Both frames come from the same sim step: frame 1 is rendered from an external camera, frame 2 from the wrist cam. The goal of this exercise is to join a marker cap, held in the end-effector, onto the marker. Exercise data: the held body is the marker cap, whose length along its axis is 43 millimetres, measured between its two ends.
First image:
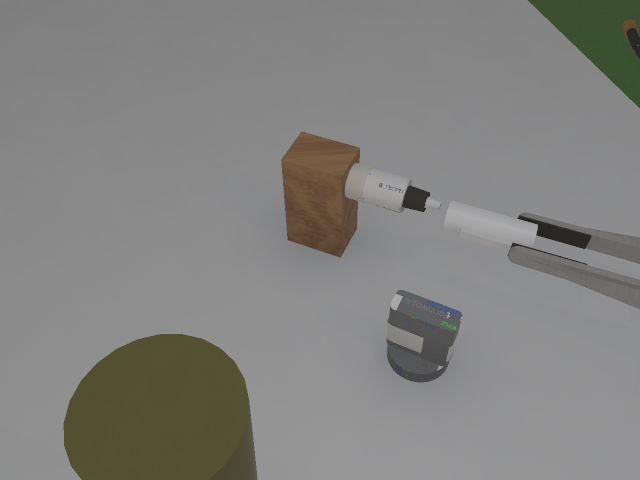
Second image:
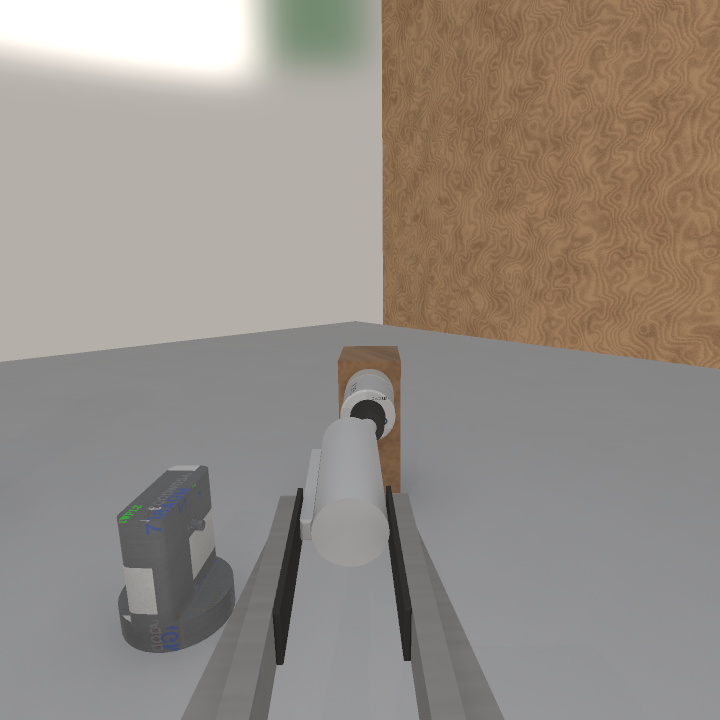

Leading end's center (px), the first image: (446, 215)
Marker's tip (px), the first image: (440, 206)
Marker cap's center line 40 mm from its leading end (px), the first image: (527, 238)
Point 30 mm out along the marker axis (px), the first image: (499, 223)
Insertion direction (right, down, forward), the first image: [-0.91, -0.30, 0.28]
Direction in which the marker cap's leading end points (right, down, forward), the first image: [-0.93, -0.29, 0.21]
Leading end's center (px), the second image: (349, 441)
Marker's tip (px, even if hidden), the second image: (366, 436)
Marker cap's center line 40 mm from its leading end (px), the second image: (350, 524)
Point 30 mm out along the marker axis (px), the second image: (363, 483)
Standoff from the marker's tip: 5 mm
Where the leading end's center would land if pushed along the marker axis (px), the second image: (350, 436)
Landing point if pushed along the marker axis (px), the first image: (437, 212)

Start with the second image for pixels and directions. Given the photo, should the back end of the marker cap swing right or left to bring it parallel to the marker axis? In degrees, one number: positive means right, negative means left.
-4

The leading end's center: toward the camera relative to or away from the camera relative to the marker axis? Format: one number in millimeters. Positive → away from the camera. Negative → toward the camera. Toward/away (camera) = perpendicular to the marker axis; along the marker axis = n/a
1

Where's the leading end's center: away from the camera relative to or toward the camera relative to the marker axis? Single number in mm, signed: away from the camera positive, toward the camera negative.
1

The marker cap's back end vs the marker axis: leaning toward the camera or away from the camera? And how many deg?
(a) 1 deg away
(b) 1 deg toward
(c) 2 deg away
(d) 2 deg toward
c

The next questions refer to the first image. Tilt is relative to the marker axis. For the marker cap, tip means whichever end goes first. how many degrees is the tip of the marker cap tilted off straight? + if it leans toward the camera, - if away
+4°
